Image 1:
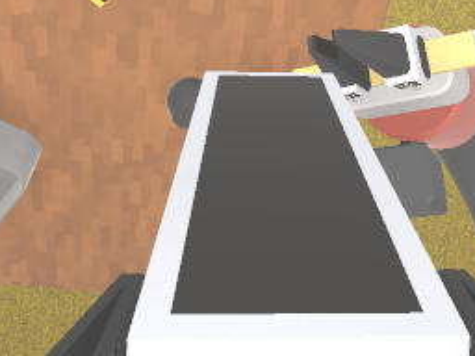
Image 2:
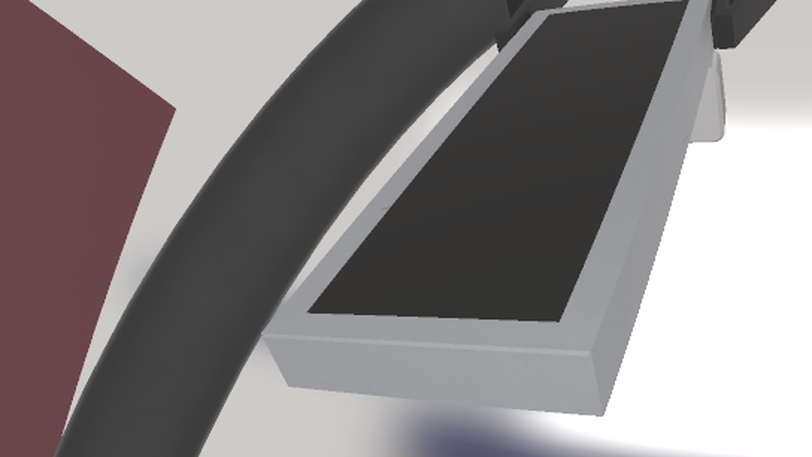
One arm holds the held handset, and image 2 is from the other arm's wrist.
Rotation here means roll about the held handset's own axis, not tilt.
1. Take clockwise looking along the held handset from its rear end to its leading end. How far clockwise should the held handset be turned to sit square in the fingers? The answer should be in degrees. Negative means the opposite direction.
-2
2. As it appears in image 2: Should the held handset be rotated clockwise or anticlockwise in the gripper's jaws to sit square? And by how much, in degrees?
Clockwise, 2°
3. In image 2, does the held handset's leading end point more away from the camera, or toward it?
Toward
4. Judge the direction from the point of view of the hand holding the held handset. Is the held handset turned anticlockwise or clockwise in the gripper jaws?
Clockwise
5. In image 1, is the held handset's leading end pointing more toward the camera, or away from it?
Away
